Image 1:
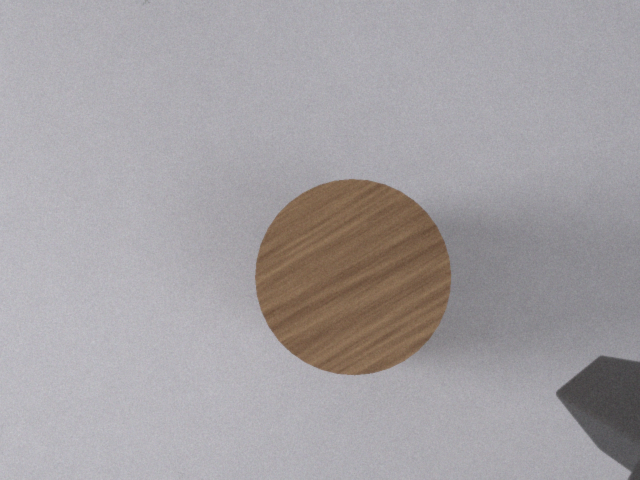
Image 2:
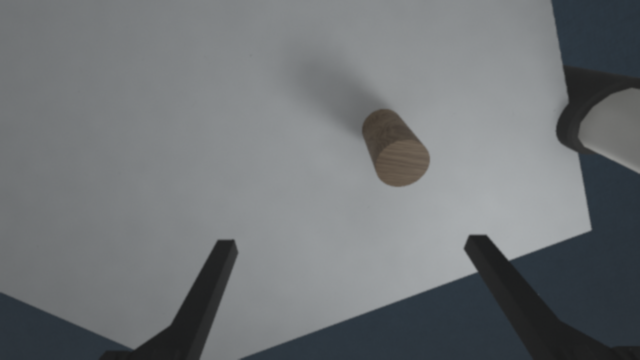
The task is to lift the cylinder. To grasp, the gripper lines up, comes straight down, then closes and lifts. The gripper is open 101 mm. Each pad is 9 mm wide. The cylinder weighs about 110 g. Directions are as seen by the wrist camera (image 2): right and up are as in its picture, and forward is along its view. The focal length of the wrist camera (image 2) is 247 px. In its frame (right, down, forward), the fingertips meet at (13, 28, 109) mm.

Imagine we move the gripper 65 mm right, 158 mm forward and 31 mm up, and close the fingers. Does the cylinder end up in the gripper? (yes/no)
no
